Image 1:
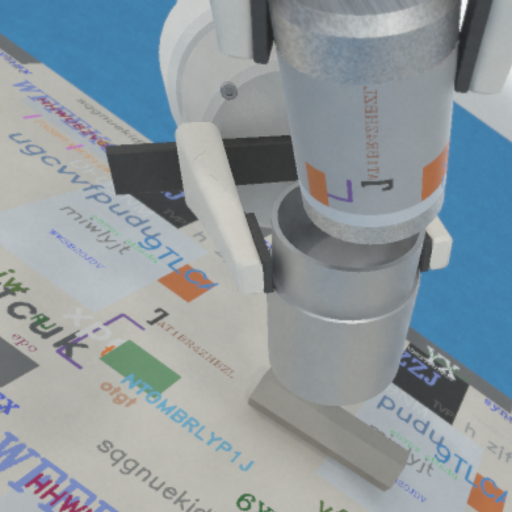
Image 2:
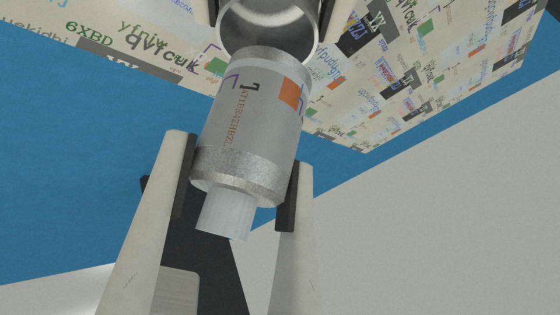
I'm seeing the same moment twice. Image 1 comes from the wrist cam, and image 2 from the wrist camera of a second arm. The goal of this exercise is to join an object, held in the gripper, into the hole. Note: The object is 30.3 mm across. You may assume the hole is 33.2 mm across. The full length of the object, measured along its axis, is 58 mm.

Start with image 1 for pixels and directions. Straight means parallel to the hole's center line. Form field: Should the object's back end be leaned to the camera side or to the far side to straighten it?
The back end should be leaned 7° to the far side.
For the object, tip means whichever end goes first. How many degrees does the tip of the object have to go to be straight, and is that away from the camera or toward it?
7°, toward the camera
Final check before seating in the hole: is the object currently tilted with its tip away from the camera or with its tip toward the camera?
It is tilted with its tip 7° away from the camera.
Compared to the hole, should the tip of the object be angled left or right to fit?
Left.
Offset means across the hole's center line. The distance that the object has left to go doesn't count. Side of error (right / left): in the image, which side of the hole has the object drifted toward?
Right
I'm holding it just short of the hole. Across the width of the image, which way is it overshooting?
To the right.
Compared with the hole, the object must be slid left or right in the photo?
Left
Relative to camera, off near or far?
Near
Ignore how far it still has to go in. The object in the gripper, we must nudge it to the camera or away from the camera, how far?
Away from the camera, 4 mm.
